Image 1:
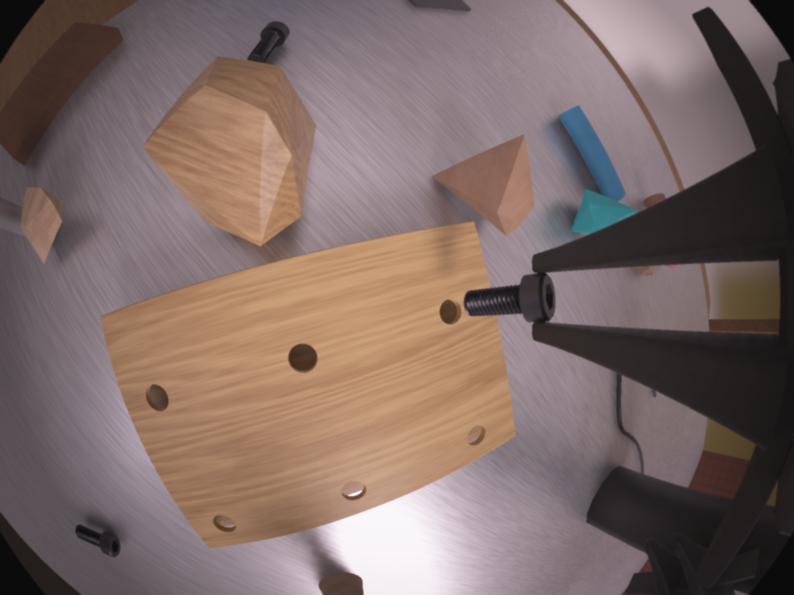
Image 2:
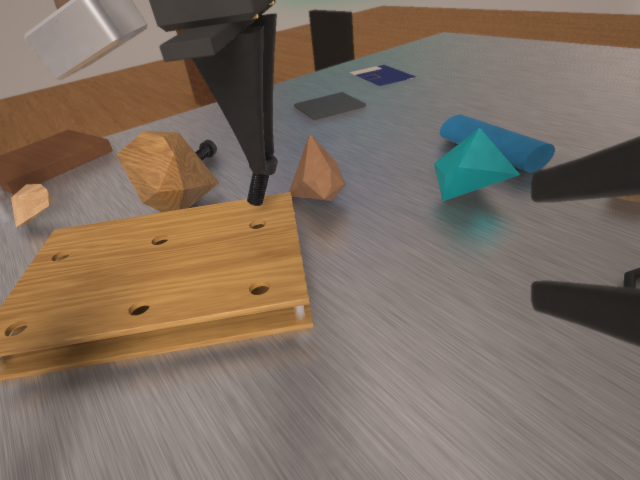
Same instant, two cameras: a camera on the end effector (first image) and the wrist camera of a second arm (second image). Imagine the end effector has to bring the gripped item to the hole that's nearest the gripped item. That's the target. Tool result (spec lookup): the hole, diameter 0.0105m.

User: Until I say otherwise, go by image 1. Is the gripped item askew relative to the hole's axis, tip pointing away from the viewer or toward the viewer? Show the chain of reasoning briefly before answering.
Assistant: If it were straight, the gripped item would be seen about 35° from end-on
It's seen about 57° from end-on
Its back end leans 57 - 35 = 22° away from the viewer, so its tip points toward the viewer
Answer: Toward
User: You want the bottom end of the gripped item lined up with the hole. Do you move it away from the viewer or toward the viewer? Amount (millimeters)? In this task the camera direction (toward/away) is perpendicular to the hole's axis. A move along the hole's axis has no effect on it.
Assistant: 0.0 mm
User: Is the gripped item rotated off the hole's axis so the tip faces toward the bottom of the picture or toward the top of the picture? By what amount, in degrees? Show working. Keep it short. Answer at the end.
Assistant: Tip at [470, 303]
30 mm back along its center line: [548, 296]
If it were straight, that would be at [530, 302]
The difference has a component of 6.2 px toward the top of the picture
At about 3.41 px/mm, that's 6.2 / 3.41 = 1.8 mm
Its back end leans asin(1.8 / 30) = 3° that way, so its tip points toward the bottom of the picture
Answer: 3° down
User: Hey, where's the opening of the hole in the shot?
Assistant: [450, 311]
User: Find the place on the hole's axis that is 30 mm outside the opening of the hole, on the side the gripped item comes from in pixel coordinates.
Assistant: [498, 313]
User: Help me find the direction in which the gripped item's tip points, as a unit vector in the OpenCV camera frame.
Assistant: [-0.67, 0.08, 0.74]
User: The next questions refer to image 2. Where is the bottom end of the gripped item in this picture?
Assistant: [254, 201]
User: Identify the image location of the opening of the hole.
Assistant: [257, 224]
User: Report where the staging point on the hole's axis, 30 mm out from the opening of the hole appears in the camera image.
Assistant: [247, 180]
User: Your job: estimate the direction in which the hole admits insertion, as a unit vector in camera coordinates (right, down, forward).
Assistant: [0.11, 0.81, 0.58]
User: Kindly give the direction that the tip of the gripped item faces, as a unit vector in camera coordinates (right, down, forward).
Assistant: [-0.27, 0.79, 0.56]
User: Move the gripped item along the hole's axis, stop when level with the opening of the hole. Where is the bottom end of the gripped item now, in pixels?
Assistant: [259, 221]
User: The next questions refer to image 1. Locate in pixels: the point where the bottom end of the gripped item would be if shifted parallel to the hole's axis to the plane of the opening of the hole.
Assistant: [450, 303]
